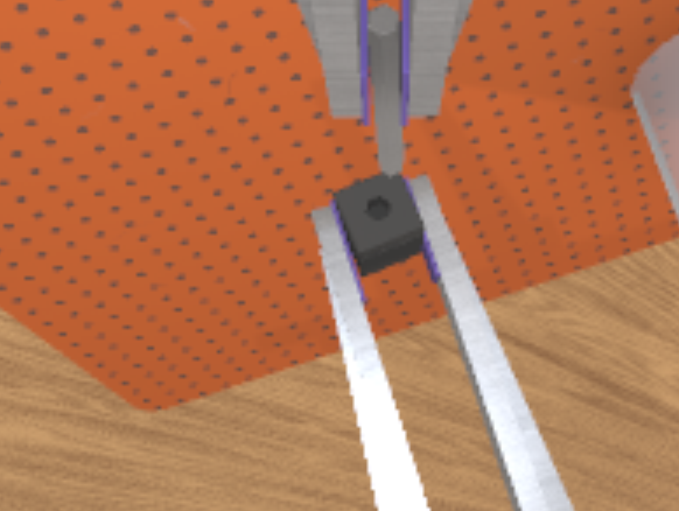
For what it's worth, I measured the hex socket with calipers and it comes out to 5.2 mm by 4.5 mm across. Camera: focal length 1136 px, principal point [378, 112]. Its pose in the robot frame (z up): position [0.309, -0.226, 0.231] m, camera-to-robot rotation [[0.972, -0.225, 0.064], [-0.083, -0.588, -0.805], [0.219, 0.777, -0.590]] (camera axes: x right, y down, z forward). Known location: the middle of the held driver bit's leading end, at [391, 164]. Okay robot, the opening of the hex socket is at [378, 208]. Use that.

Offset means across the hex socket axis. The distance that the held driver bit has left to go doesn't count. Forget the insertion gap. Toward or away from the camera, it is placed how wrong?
Too far away from the camera

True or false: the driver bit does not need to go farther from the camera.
True

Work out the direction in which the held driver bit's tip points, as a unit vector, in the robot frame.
[0.01, -0.97, -0.26]

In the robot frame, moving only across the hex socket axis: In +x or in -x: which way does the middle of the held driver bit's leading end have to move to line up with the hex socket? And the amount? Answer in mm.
3.1 mm -x

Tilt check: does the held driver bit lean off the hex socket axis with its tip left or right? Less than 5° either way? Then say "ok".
ok

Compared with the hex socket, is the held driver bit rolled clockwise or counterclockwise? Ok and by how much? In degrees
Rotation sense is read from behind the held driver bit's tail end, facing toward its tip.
Can't tell exactly from this view: probably between 16° clockwise and 20° counterclockwise. I'd look again from closer, or from another side.

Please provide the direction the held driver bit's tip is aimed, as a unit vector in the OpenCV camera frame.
[0.03, 0.37, 0.93]

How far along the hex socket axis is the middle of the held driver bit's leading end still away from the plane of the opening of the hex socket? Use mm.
Hard to tell from this far: probably 14 to 37 mm. A closer look would settle it.

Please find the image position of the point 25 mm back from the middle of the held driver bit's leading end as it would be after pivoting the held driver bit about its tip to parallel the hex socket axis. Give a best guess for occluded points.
[390, 116]

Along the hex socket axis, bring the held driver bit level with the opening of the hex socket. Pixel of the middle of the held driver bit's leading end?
[392, 200]

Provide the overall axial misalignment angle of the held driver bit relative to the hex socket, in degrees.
1
